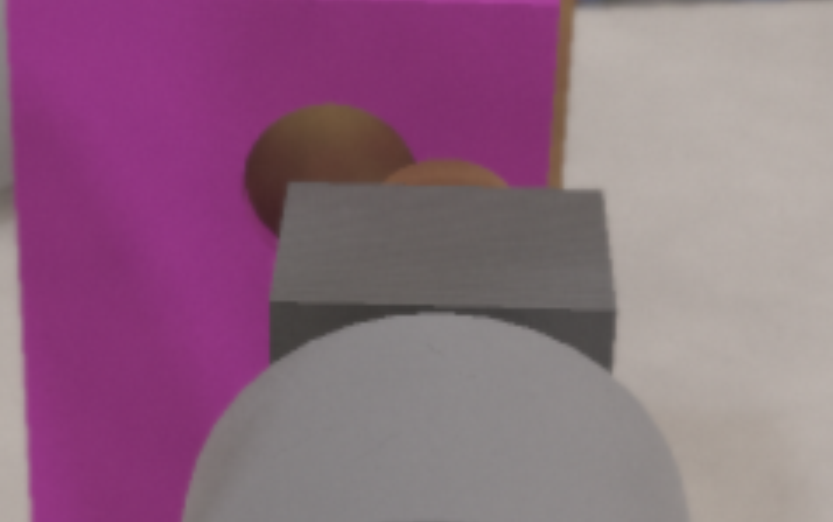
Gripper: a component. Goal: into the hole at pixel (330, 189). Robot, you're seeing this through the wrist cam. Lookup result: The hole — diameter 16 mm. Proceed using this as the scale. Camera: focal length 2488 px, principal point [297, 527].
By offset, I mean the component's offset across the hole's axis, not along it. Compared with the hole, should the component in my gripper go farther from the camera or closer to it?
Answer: It should go farther from the camera.
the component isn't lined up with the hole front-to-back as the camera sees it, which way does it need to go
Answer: back, away from the camera
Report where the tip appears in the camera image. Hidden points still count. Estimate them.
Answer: [443, 236]
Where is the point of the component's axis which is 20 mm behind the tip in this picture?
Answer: [441, 340]
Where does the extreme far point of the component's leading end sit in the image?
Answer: [437, 309]
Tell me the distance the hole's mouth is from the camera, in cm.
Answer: 22.4 cm
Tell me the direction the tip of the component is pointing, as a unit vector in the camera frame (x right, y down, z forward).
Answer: [0.06, -0.51, 0.86]
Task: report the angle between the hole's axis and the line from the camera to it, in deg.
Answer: 23
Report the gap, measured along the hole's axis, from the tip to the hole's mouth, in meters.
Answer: 0.0115
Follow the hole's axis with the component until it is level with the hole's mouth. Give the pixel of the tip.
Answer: [445, 183]
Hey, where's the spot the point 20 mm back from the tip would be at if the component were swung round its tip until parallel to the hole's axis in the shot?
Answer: [441, 340]
